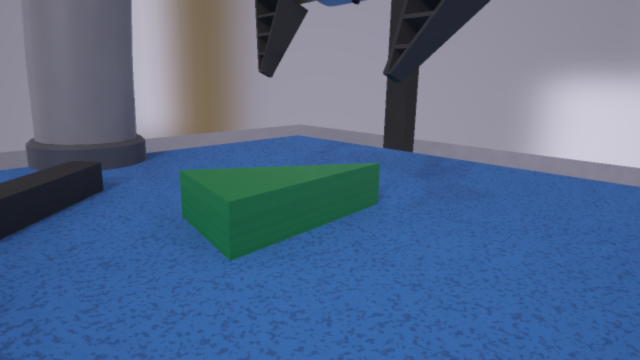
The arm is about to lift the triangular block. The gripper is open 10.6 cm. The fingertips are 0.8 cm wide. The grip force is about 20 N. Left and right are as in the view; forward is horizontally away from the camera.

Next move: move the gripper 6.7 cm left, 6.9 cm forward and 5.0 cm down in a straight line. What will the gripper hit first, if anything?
Nothing
